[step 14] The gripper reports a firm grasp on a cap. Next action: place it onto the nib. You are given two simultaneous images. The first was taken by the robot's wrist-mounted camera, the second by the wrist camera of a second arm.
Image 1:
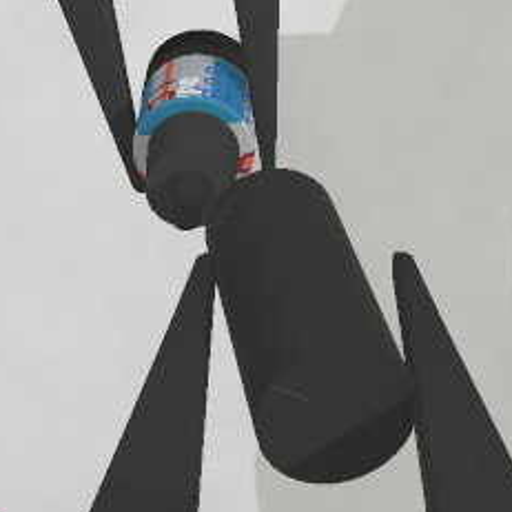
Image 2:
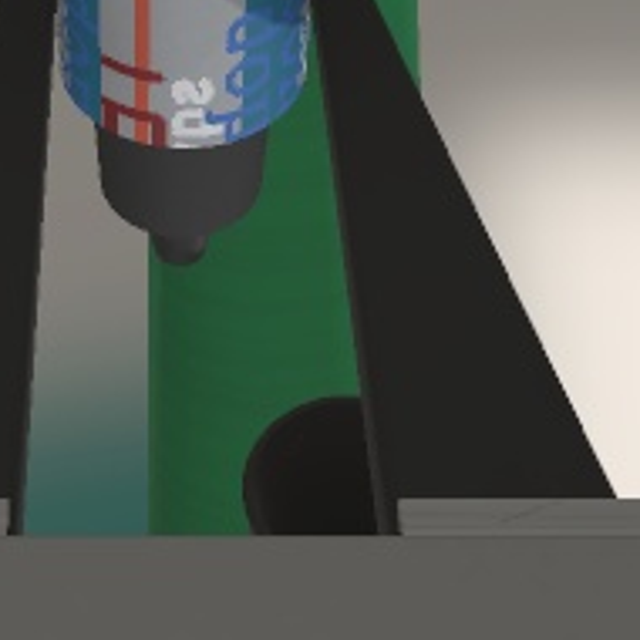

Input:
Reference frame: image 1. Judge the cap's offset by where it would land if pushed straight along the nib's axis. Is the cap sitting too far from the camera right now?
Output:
No
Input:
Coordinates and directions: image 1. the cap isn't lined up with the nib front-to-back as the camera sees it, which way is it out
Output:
forward, toward the camera
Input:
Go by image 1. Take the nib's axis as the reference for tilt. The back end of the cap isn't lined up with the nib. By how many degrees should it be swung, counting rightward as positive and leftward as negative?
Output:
-10.3°
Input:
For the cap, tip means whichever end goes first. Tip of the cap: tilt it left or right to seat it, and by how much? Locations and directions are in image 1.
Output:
Right by 10.3°
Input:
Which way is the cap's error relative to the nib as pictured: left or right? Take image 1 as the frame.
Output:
Right
